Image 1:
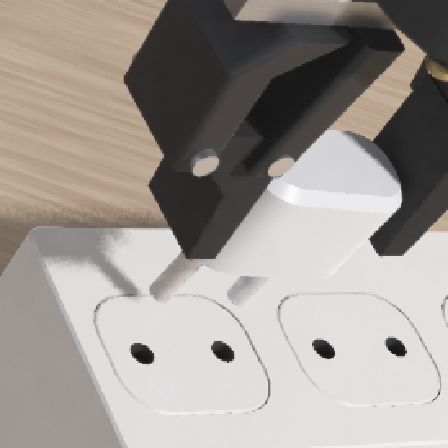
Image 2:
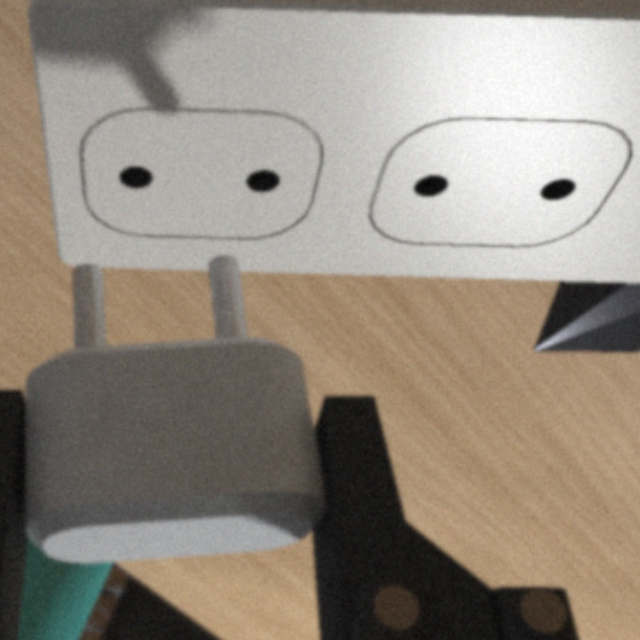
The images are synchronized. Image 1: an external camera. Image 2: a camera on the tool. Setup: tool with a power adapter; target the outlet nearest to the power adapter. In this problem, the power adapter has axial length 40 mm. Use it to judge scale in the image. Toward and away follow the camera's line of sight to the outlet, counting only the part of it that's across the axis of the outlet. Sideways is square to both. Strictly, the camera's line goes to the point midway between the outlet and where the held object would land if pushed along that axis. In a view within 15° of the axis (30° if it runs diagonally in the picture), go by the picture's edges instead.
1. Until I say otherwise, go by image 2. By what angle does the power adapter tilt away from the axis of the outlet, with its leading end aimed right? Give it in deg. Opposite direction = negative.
-6
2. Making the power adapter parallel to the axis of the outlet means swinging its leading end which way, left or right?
Right
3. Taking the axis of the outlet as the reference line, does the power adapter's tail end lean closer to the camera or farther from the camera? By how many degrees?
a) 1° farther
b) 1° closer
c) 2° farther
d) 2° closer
c
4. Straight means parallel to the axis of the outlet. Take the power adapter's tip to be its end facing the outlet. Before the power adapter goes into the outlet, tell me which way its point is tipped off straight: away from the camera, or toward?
Toward
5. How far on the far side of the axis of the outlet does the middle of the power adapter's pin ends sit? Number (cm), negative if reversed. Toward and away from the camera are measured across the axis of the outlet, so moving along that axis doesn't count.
-0.1
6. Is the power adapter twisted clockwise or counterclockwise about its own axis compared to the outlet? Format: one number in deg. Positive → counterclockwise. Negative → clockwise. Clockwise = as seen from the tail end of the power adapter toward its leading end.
1
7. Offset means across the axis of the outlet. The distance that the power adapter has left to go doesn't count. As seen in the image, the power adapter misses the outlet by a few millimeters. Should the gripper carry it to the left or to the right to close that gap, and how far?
To the right, 6 mm
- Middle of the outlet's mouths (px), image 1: (183, 352)
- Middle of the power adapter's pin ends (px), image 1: (197, 296)
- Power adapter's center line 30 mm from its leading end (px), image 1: (294, 194)
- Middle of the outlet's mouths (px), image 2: (199, 179)
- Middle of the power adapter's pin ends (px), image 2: (155, 265)
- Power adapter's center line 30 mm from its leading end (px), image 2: (172, 465)
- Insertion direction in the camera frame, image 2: [0.02, -0.86, 0.51]
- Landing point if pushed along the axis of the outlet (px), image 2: (157, 176)
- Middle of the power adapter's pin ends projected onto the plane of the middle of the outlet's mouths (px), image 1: (155, 351)
